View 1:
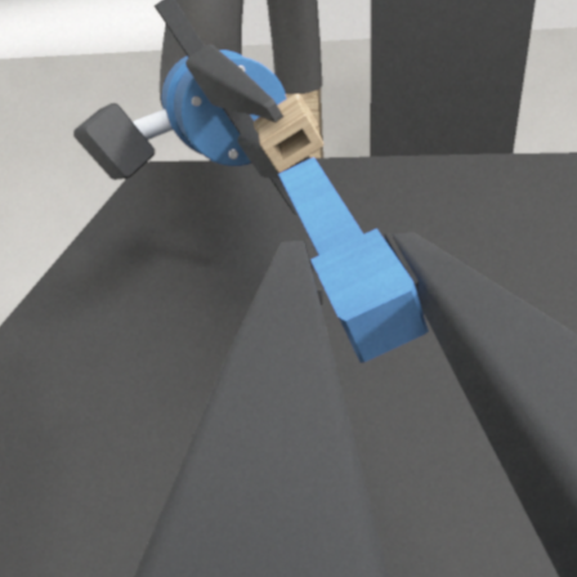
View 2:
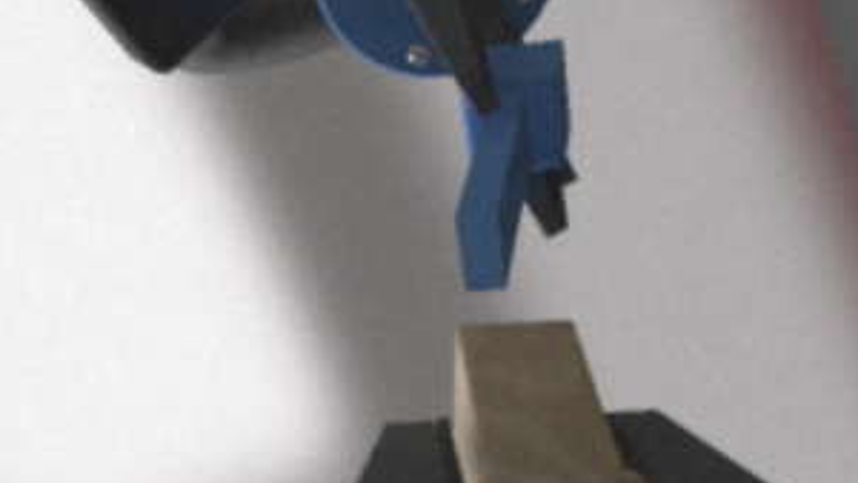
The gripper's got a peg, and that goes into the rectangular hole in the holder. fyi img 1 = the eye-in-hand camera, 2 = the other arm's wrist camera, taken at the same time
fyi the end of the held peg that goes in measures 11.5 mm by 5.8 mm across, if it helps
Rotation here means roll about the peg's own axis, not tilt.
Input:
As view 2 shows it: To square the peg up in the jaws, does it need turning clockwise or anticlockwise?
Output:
Anticlockwise

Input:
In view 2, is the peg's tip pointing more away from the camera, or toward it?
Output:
Toward

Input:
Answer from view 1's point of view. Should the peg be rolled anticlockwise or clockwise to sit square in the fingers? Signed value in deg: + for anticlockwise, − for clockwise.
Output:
-19.1

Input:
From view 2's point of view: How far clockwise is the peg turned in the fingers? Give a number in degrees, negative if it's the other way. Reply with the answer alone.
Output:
19.1

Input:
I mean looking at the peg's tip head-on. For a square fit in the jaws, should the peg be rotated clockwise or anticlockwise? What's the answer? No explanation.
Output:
Anticlockwise
